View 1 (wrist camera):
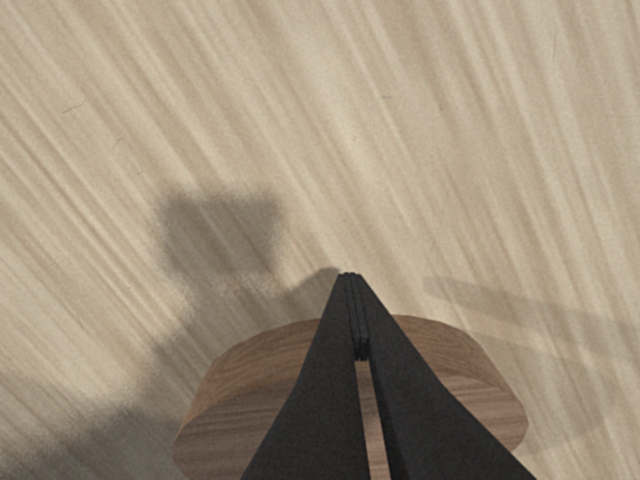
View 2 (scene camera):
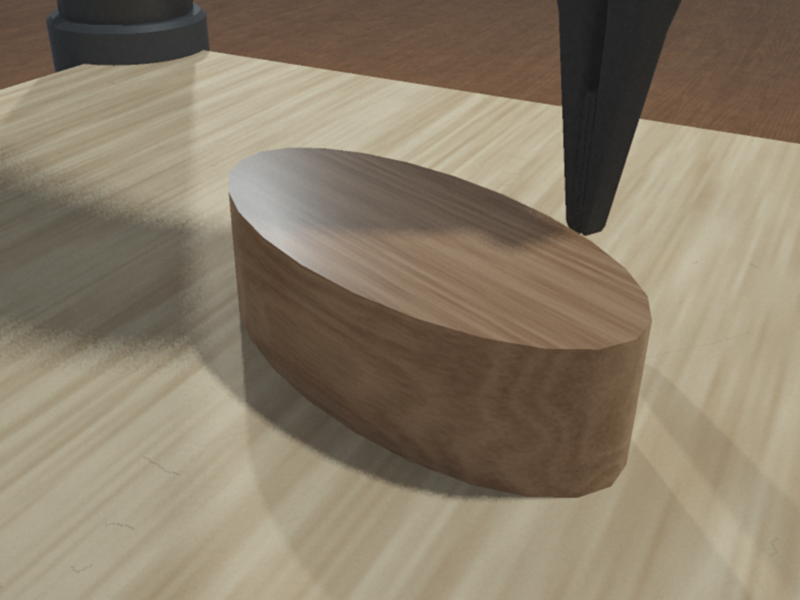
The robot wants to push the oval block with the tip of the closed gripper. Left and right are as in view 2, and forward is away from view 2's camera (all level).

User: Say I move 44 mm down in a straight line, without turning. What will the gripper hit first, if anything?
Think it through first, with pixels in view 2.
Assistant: Path of the gripper's tip: (584, 229) to (568, 356)
Height above the table: 23 mm to -21 mm
After 23 mm, a finger hits the table at (589, 298).
Answer: The table
